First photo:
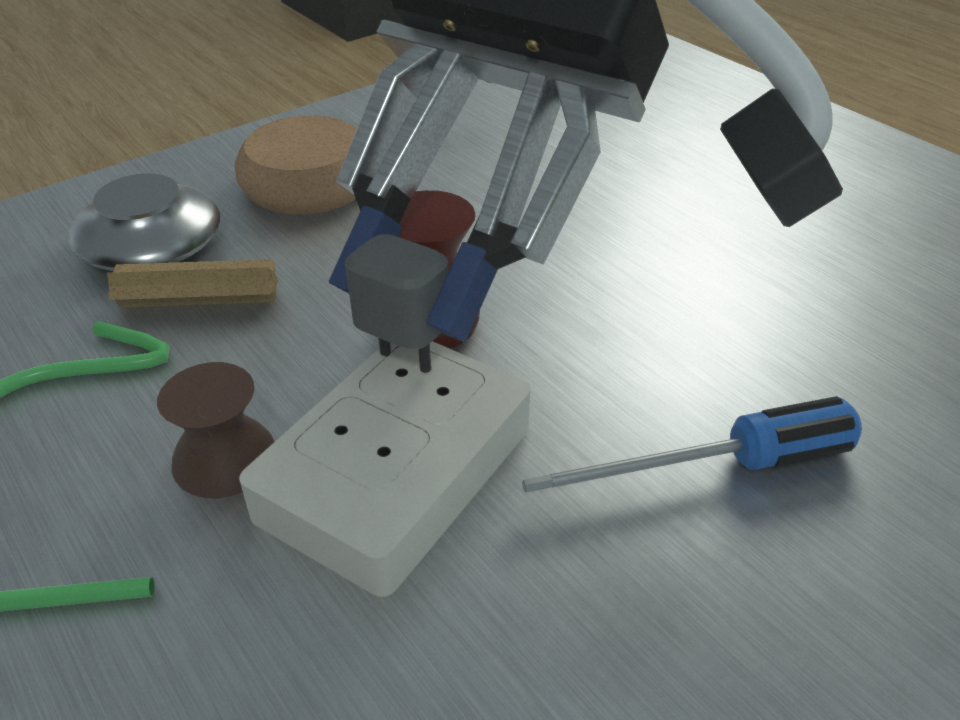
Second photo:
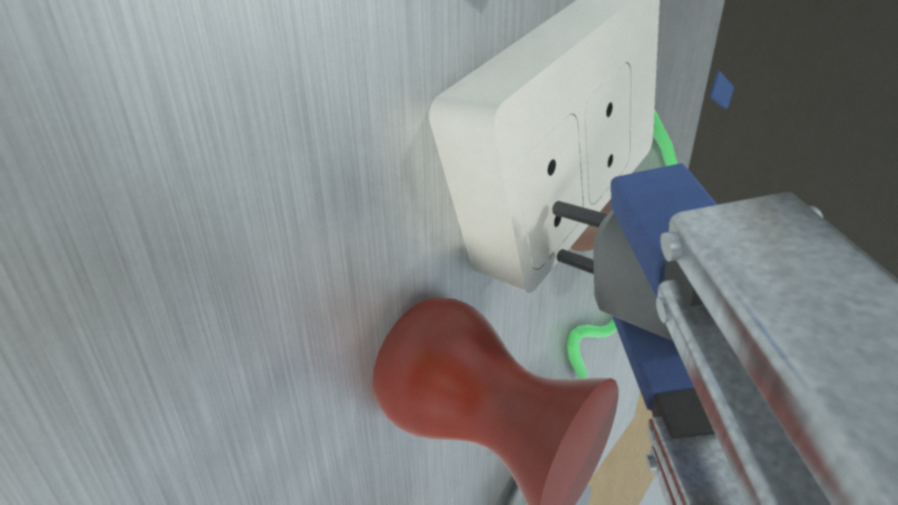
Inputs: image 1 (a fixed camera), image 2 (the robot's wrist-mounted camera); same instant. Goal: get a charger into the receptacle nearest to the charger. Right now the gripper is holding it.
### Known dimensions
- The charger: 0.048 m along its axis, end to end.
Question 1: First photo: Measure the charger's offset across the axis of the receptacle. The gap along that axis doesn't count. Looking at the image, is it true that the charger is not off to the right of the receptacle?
Yes
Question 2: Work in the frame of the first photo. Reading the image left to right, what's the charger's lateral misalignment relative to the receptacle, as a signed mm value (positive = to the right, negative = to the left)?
-6 mm
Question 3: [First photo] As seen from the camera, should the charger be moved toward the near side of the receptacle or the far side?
near
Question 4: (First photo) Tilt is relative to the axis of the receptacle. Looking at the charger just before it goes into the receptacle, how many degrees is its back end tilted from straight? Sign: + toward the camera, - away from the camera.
-1.8°
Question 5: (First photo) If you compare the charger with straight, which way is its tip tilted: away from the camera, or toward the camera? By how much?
Toward the camera, 1.8 degrees
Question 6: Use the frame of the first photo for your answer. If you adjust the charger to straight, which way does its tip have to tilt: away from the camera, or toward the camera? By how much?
Away from the camera, 1.8 degrees
